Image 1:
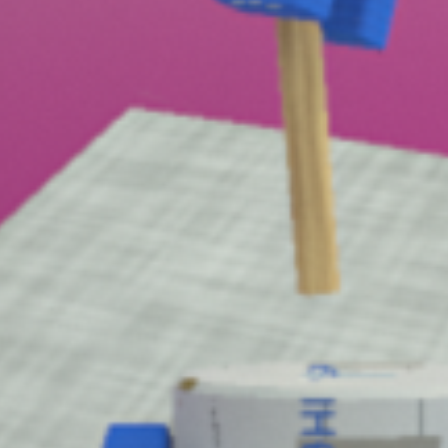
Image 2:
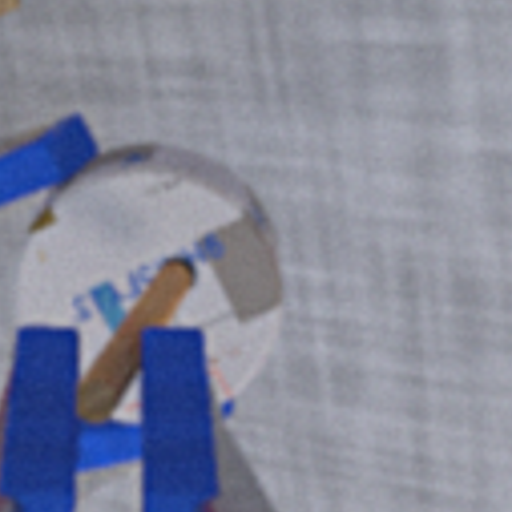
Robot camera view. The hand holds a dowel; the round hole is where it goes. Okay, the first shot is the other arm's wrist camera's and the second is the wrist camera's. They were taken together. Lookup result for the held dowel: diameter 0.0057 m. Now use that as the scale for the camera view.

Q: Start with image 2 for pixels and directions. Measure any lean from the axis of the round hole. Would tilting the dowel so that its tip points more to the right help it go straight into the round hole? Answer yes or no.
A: no
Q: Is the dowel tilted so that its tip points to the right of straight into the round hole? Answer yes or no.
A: yes
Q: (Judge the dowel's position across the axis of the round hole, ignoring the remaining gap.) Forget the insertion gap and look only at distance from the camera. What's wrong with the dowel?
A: Too close to the camera.
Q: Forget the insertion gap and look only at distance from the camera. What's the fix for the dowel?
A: Move it away from the camera.
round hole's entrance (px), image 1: (335,369)
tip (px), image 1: (319,291)
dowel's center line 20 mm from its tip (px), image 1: (306,140)
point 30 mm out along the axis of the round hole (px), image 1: (335,141)
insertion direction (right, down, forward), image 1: [0.00, 0.99, 0.11]
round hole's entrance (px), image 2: (177,274)
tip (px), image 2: (173,280)
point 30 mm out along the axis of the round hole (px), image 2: (168,339)
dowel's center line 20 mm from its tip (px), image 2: (146,322)
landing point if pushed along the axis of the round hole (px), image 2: (176,260)
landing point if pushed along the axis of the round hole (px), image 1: (319,369)
